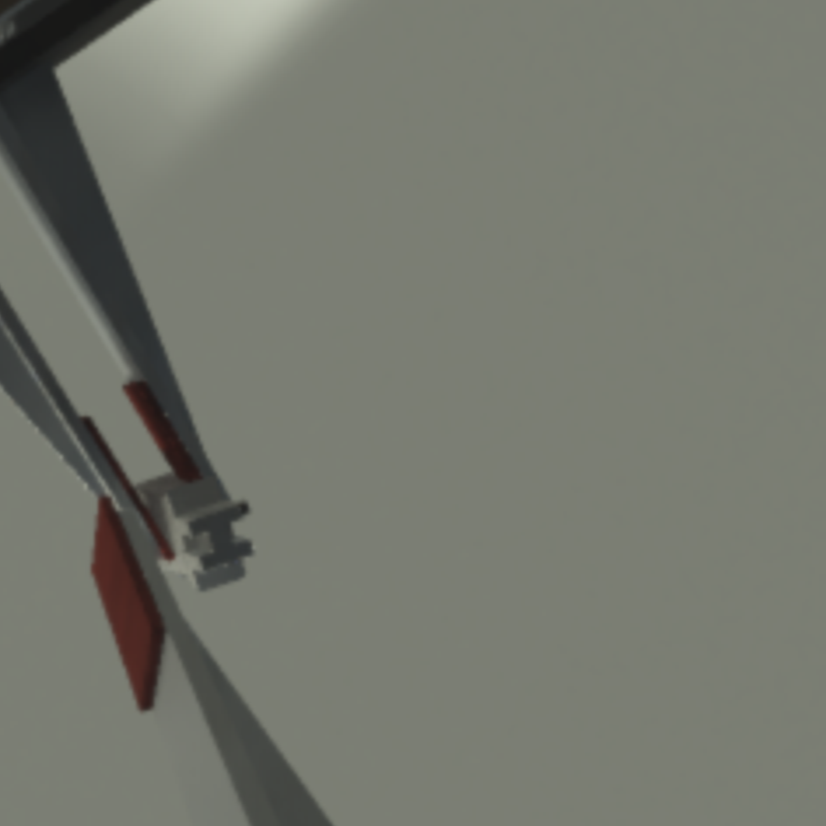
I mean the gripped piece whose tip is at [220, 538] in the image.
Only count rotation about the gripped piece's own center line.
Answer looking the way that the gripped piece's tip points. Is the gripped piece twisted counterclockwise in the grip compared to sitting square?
yes
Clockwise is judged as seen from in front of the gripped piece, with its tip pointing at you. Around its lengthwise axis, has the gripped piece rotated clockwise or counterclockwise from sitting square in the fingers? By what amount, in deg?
clockwise, 13°
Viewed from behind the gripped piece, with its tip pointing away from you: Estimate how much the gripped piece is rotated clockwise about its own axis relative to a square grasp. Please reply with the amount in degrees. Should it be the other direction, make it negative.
-13
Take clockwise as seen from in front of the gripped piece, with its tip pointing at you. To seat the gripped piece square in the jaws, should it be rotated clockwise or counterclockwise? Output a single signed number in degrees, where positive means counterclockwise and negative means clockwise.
13
